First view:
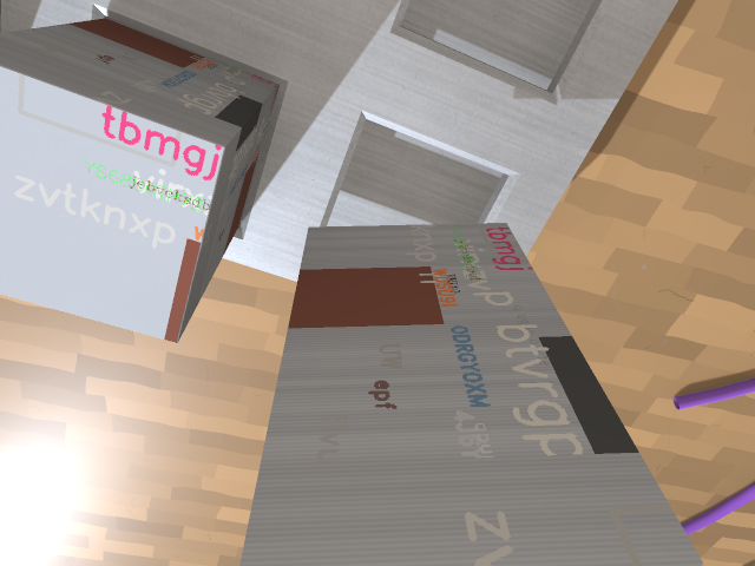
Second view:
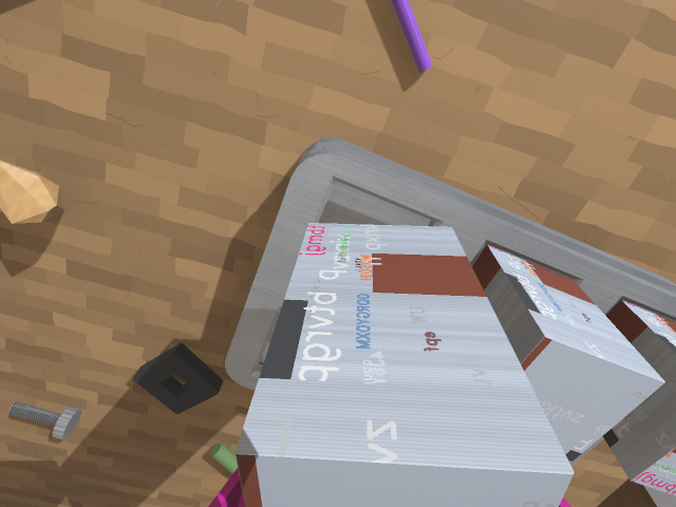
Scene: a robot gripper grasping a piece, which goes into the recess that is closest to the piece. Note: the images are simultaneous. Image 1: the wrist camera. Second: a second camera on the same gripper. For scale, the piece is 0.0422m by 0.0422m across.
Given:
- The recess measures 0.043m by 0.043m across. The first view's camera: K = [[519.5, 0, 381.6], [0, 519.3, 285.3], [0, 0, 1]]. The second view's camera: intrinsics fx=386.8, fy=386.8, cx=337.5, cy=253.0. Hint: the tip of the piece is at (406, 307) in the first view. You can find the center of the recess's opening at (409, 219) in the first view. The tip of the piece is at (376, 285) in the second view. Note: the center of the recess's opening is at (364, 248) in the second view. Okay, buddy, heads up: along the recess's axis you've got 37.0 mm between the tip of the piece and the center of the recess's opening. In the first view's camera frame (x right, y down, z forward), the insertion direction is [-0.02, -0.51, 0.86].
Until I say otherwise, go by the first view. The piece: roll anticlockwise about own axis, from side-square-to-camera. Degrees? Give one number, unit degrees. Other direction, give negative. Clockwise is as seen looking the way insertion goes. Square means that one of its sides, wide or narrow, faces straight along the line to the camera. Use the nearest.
-7

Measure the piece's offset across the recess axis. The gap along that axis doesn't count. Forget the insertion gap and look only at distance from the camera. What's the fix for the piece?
Move it toward the camera.

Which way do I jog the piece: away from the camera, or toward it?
toward

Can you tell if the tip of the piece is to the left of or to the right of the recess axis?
Left

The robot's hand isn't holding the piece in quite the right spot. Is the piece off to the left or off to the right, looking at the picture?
It's off to the left.

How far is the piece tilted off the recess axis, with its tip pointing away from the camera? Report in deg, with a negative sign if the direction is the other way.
-1

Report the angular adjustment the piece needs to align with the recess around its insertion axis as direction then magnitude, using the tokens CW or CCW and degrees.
CW 22

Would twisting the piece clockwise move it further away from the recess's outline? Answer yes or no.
No

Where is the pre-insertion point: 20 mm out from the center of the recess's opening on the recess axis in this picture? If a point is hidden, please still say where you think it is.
(415, 250)

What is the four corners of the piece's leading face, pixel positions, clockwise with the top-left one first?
(308, 226), (506, 222), (487, 373), (321, 378)

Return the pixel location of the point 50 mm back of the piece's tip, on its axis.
(431, 489)

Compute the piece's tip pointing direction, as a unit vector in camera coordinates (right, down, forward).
[-0.04, -0.52, 0.85]

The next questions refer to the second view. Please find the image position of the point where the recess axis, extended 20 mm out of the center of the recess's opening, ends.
(364, 273)

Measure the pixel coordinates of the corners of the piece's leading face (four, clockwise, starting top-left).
(308, 222), (451, 226), (434, 339), (312, 333)

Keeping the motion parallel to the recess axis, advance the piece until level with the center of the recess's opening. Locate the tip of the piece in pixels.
(372, 234)

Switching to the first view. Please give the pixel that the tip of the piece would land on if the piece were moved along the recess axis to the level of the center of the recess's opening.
(398, 239)
